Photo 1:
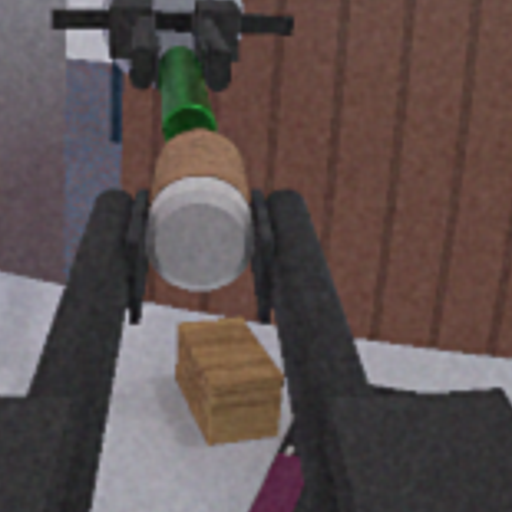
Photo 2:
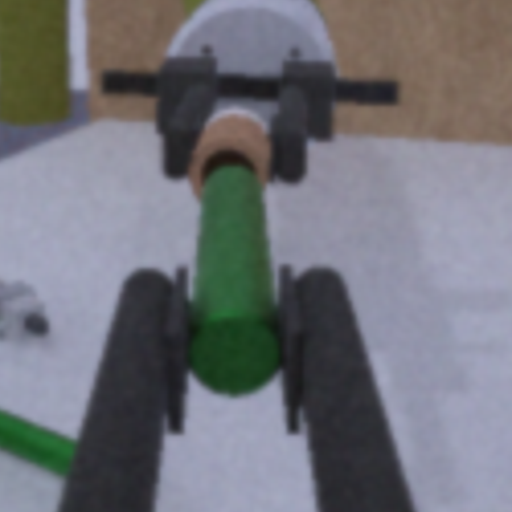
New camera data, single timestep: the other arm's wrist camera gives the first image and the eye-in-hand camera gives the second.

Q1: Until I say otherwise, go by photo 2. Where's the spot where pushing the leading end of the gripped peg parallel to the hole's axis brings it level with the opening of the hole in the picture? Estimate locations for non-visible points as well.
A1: [238, 167]
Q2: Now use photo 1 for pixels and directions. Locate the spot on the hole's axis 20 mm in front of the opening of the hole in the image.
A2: [199, 147]
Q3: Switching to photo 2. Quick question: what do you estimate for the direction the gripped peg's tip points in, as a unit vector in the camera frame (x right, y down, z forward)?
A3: [0.01, -0.22, 0.97]
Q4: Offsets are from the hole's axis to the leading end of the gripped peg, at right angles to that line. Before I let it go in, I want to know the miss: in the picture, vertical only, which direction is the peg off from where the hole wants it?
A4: Up
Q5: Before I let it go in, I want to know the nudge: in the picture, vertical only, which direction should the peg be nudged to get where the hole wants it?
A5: Down
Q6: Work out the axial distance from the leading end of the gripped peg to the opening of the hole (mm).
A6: 26.4
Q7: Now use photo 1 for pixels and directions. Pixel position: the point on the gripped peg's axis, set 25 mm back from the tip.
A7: [186, 107]
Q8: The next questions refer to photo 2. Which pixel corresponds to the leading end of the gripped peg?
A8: [232, 195]
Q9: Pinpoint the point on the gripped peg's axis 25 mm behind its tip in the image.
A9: [233, 227]
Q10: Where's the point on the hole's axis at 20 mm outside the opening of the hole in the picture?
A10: [223, 198]
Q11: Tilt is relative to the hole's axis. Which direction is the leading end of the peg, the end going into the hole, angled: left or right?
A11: left
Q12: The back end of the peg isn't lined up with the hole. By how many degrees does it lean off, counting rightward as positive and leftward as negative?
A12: +3.1°
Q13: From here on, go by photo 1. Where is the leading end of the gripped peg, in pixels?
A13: [189, 131]
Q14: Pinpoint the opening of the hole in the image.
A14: [199, 172]
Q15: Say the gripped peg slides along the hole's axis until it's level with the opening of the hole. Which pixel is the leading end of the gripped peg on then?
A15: [188, 161]
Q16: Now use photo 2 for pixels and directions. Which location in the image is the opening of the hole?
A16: [228, 176]
